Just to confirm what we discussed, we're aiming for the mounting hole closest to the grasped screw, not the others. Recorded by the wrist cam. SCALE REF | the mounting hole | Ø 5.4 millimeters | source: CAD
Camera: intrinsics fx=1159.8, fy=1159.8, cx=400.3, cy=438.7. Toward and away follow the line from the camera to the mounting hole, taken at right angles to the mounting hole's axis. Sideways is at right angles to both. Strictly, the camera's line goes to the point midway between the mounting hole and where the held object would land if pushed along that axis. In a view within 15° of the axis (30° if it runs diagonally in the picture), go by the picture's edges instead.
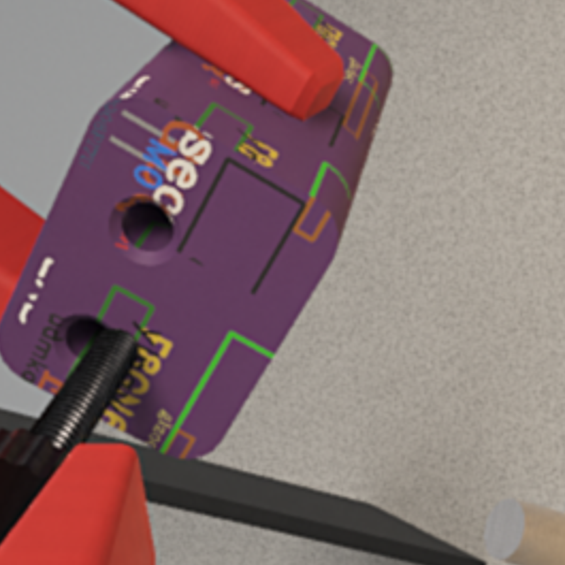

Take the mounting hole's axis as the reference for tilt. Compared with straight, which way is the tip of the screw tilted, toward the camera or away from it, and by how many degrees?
Away from the camera, 2°
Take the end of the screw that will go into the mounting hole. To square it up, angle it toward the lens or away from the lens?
Toward the lens
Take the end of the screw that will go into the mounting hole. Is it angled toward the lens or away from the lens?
Away from the lens
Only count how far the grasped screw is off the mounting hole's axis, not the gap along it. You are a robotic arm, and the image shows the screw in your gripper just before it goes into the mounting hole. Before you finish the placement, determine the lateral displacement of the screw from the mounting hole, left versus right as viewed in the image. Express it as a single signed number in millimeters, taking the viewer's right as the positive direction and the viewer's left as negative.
+3 mm
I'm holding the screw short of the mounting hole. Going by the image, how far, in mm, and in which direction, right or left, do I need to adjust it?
3 mm, left
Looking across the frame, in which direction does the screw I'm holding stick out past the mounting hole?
To the right.
